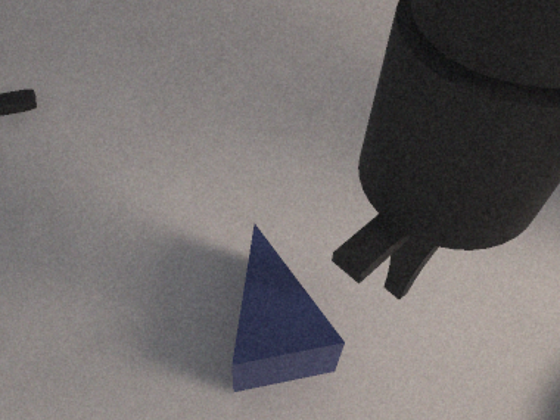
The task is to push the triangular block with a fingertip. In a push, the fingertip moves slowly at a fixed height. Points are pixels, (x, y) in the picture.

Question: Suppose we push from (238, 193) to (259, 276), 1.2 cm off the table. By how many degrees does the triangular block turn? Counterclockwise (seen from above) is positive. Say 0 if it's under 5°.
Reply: 0
